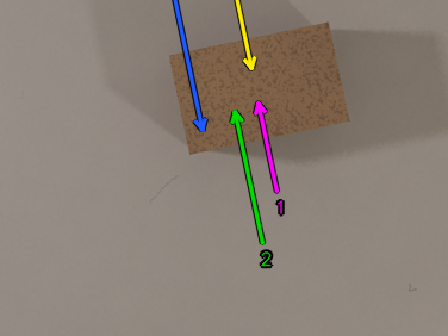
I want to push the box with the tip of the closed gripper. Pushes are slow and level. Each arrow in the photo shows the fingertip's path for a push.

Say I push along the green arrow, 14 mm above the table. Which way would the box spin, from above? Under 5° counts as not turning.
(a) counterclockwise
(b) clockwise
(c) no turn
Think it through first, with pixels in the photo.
The push goes from (262, 243) to (235, 112).
In the photo, it goes mostly up.
The center of mass is at (256, 88).
The push's line passes left of the center of mass.
Pushing up, left of the center of mass, turns it clockwise.
Answer: b
